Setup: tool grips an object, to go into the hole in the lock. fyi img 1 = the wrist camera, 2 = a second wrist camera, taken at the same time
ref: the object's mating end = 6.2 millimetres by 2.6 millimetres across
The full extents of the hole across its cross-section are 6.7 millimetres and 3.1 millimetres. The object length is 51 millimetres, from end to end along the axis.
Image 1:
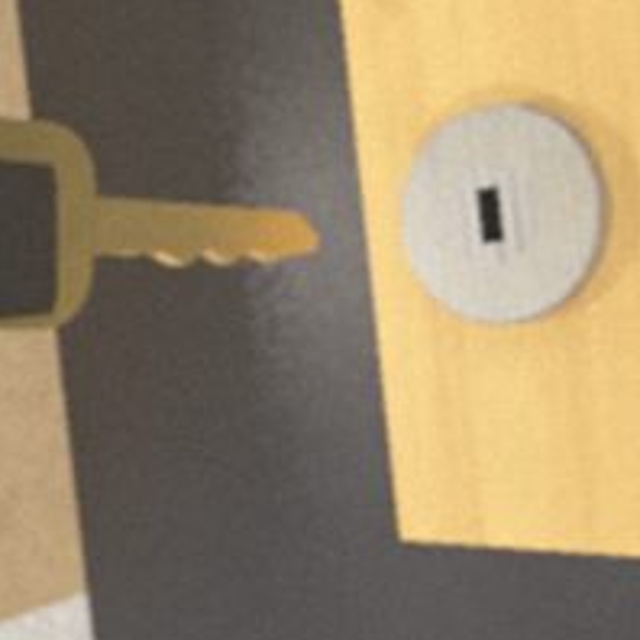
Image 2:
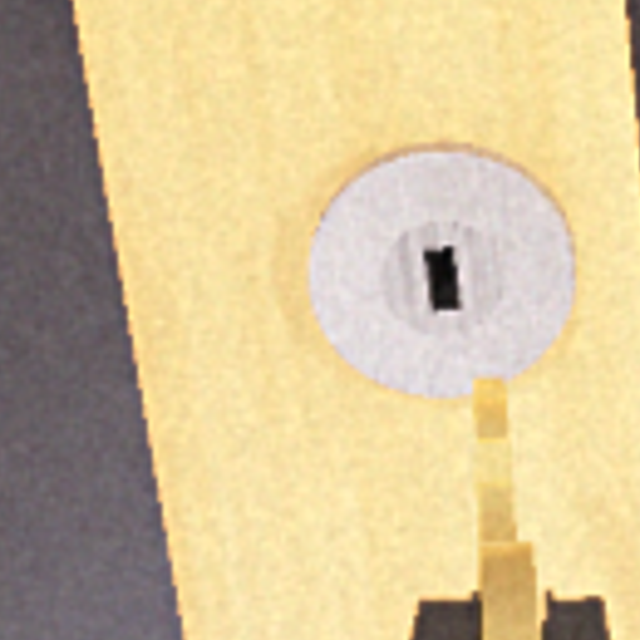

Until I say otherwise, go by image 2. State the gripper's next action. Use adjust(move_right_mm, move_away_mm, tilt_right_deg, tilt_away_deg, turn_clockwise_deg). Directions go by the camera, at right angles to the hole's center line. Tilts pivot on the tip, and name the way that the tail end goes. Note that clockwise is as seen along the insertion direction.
adjust(-5.0, 2.8, -3, -4, -7)
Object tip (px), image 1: (307, 243)
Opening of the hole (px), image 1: (490, 215)
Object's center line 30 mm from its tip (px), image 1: (91, 229)
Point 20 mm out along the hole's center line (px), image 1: (386, 218)
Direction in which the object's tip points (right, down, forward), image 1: [0.83, 0.02, 0.56]
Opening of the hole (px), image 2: (442, 279)
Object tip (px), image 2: (489, 386)
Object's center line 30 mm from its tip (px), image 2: (501, 614)
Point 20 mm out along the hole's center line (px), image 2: (431, 374)
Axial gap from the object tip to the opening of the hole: 27 mm
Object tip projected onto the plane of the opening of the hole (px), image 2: (496, 255)
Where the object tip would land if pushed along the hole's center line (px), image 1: (452, 236)
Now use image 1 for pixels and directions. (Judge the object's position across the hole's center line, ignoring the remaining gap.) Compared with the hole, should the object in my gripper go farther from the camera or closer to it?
It should go closer to the camera.
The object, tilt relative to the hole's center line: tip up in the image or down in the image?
Down
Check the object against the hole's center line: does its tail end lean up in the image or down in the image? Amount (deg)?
Up, 4°
